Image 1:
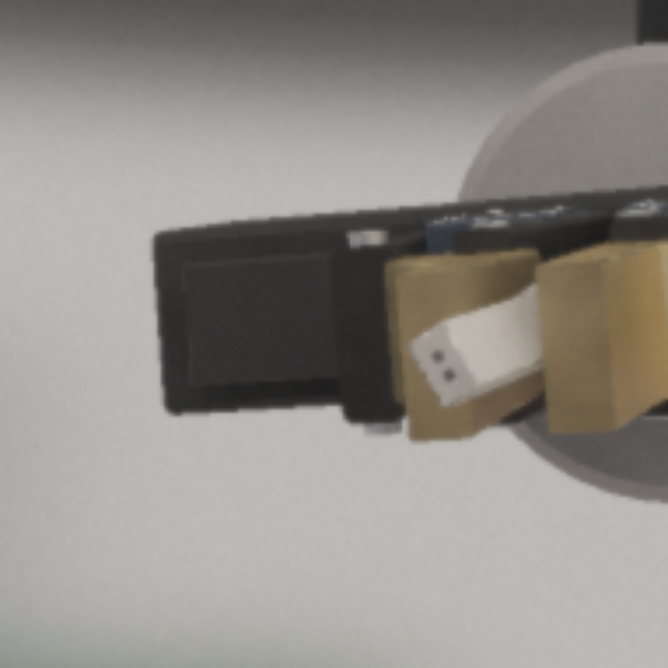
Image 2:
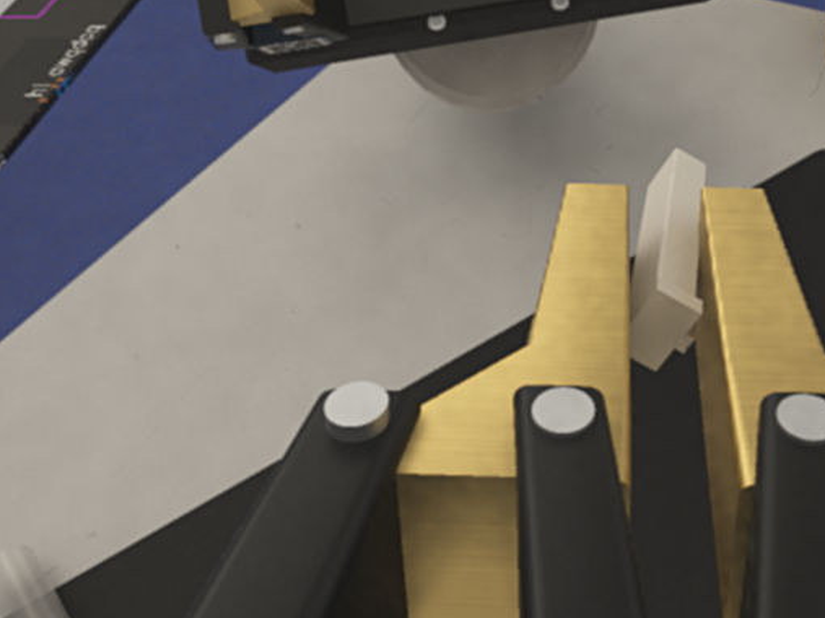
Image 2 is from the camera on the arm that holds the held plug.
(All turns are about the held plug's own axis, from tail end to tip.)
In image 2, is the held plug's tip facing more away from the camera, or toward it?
Away
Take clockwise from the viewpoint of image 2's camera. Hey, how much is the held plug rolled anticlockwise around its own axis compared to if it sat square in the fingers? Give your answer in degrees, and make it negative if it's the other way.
-29
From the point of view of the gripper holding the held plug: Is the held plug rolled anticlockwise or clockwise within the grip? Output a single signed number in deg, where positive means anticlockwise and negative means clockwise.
-29
